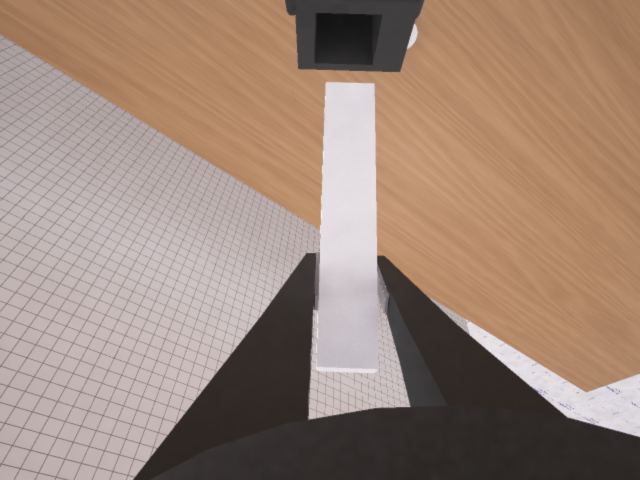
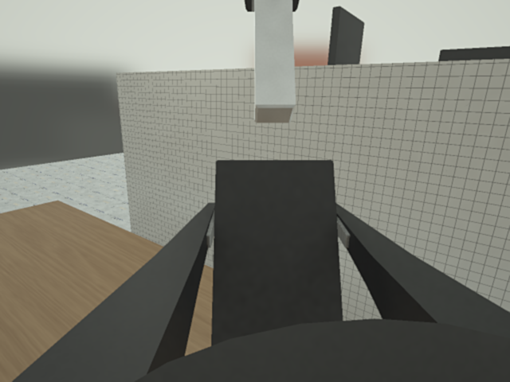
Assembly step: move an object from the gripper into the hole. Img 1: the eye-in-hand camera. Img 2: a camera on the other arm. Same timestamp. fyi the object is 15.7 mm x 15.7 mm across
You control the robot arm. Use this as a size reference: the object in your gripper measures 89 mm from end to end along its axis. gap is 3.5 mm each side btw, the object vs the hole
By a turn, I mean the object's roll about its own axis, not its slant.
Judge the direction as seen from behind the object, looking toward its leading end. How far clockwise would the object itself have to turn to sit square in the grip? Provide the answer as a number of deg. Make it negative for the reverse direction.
0
